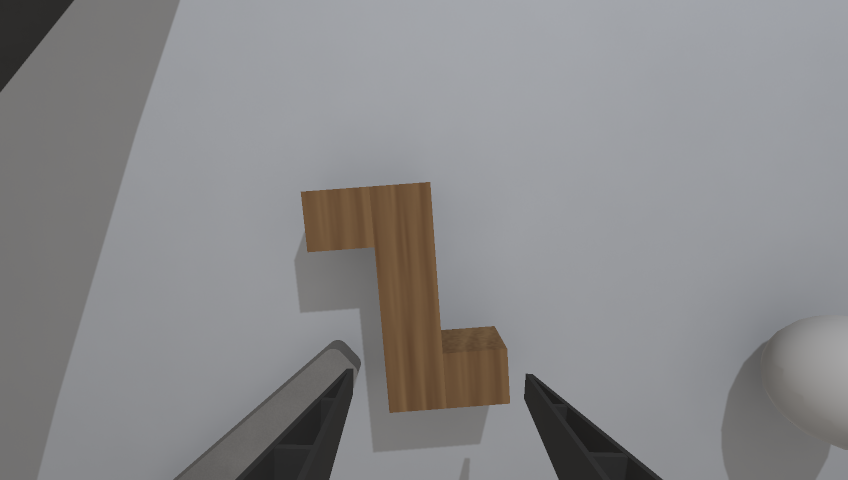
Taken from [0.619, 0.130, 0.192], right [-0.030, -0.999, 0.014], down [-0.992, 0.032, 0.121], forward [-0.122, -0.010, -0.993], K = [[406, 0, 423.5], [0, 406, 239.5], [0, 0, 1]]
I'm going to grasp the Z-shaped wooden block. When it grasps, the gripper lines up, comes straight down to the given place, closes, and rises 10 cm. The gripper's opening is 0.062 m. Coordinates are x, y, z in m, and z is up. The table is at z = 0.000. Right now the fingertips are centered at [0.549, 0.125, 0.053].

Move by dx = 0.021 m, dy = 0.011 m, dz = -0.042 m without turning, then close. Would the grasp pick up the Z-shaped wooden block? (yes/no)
yes

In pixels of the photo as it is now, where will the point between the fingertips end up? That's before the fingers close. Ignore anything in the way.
[408, 297]
